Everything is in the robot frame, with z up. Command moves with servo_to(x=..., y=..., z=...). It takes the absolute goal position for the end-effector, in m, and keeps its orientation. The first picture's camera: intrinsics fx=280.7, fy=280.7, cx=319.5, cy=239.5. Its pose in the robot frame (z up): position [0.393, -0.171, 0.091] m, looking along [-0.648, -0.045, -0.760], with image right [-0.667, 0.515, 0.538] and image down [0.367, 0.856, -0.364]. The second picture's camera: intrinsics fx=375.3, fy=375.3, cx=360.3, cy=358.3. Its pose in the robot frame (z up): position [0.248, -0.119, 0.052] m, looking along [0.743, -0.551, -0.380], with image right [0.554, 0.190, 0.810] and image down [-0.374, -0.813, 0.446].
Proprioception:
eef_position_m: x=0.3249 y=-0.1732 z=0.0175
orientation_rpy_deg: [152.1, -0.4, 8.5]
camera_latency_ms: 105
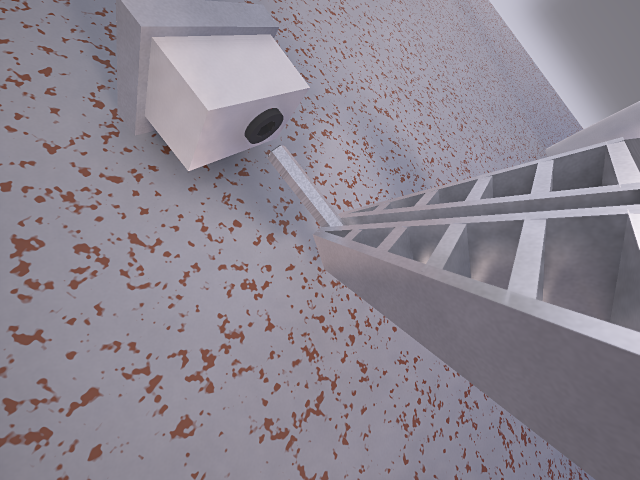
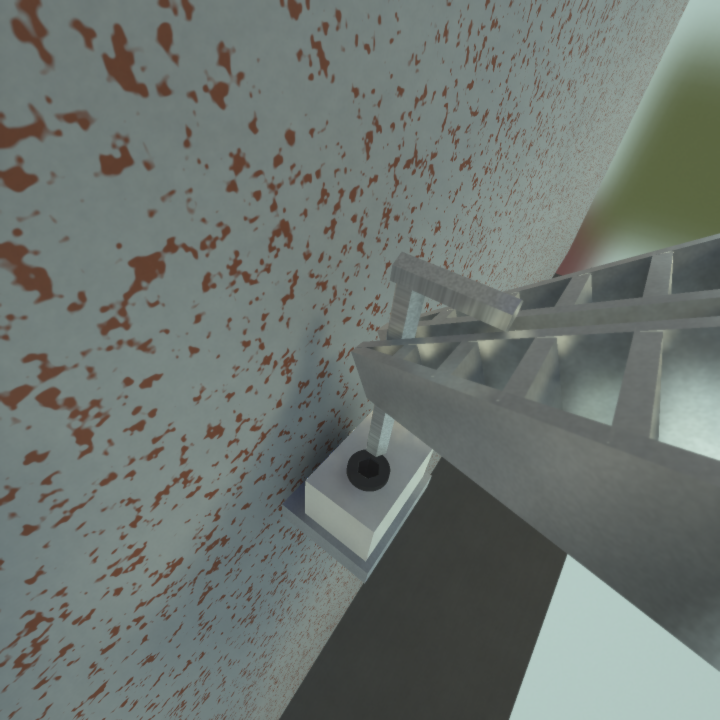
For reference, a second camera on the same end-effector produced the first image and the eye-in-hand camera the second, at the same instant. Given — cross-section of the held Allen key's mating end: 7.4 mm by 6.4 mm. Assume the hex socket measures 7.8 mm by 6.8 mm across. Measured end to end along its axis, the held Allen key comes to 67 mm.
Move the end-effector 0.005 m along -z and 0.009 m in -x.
servo_to(x=0.3159, y=-0.1732, z=0.0125)

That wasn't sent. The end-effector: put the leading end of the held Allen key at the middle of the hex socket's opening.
servo_to(x=0.3233, y=-0.1815, z=0.0176)
